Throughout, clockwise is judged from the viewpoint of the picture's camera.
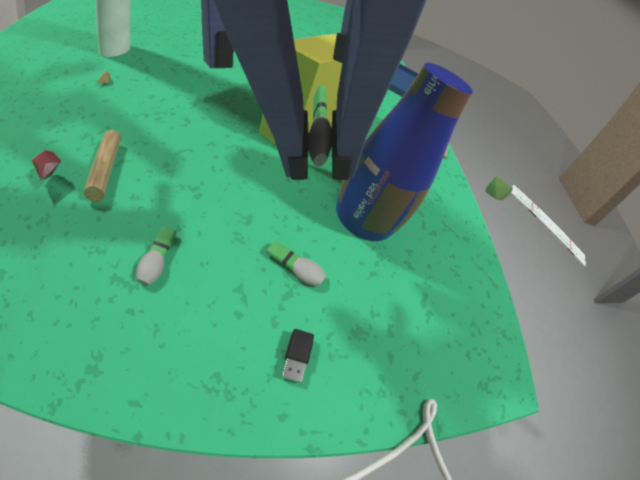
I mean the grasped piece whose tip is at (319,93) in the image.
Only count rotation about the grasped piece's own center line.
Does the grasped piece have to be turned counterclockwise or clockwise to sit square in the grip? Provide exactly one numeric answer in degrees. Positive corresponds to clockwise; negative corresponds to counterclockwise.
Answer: -15

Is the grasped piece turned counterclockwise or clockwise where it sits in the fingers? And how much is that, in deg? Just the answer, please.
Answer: 15° clockwise
